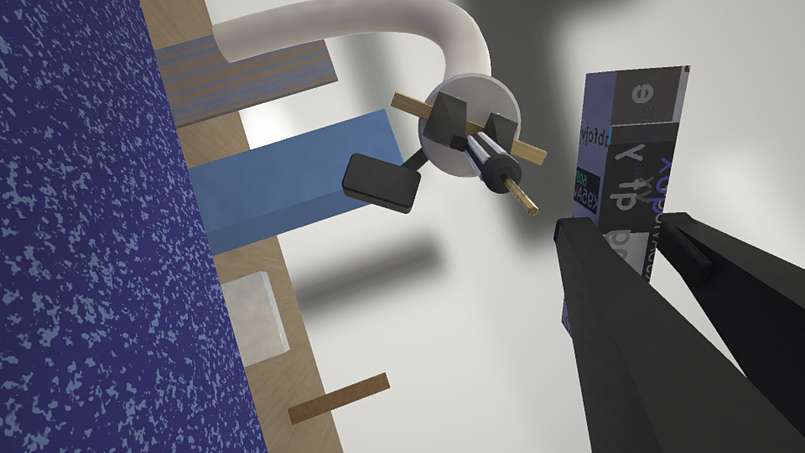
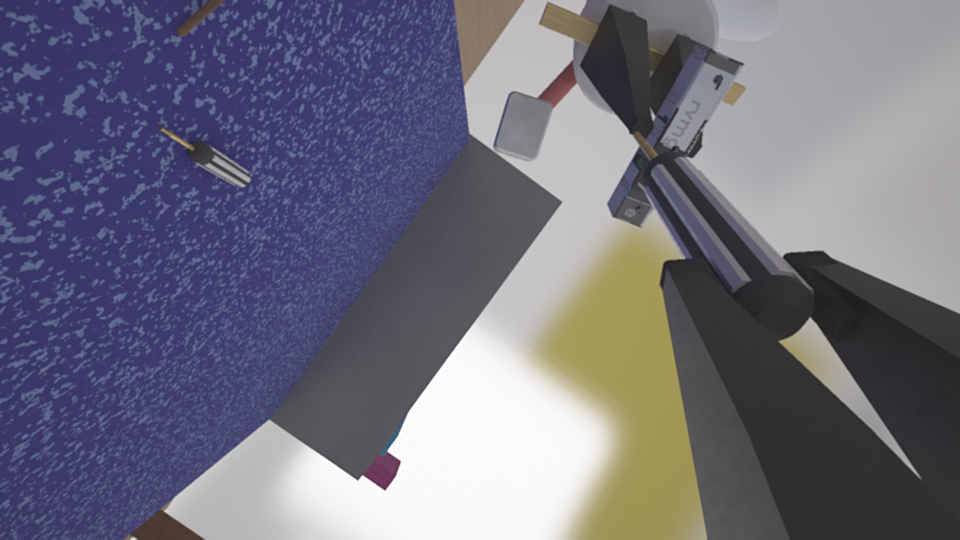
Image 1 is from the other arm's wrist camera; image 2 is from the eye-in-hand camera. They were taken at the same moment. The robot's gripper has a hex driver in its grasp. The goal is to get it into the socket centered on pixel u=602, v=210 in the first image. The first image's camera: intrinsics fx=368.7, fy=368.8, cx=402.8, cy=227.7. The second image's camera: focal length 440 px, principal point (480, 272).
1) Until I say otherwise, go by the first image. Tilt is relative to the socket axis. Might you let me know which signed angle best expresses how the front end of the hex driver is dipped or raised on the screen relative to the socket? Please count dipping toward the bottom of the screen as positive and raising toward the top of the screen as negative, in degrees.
+2°
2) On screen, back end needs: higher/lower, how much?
Lower, 2°
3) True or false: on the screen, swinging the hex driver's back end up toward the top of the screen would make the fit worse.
True
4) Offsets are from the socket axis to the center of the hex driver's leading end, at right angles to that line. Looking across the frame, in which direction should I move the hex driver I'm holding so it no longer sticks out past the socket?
To the right.
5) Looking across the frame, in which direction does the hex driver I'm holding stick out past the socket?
To the left.
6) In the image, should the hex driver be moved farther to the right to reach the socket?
Yes
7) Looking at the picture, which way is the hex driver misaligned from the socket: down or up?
Down
